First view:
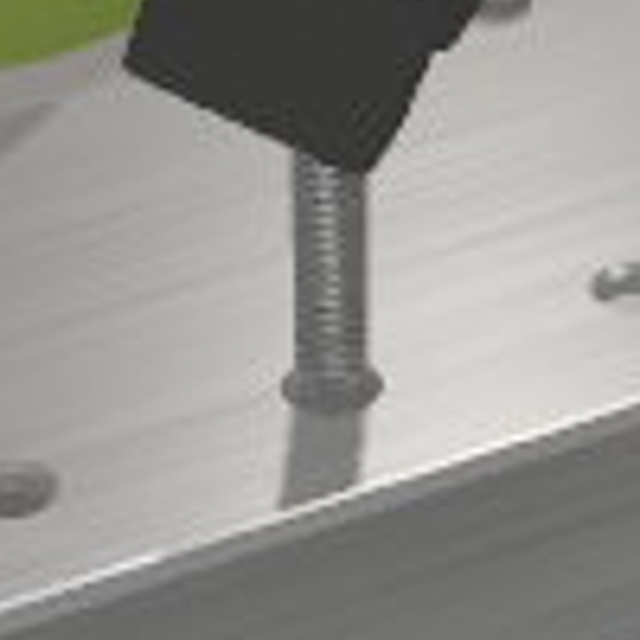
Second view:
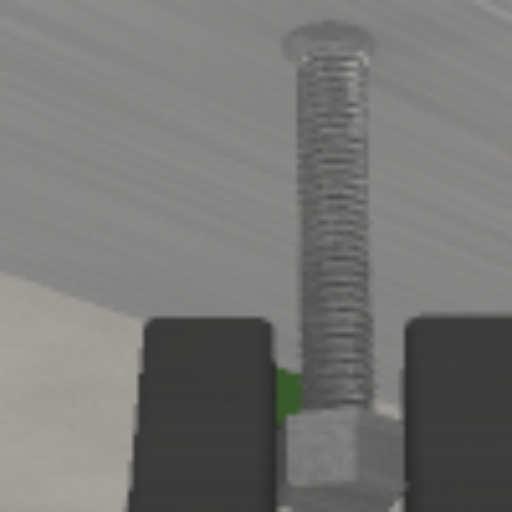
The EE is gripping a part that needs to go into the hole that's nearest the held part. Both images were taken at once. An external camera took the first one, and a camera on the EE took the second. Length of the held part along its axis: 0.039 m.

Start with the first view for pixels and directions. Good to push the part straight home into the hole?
Yes. It's lined up and straight, so push it straight in.
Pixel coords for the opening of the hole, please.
(331, 386)
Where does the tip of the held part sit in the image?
(332, 367)
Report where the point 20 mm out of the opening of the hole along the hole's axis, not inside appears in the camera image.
(330, 171)
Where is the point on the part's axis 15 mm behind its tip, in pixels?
(330, 206)
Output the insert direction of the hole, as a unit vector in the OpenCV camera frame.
[0.13, 0.80, 0.58]
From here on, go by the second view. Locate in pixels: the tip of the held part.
(331, 65)
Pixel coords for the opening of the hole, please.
(328, 47)
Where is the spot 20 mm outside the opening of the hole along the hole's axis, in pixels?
(332, 257)
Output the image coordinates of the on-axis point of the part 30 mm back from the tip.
(338, 394)
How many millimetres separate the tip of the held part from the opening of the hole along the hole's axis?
2 mm
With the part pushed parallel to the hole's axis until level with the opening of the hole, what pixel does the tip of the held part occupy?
(330, 46)
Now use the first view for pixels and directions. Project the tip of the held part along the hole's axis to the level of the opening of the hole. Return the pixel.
(332, 387)
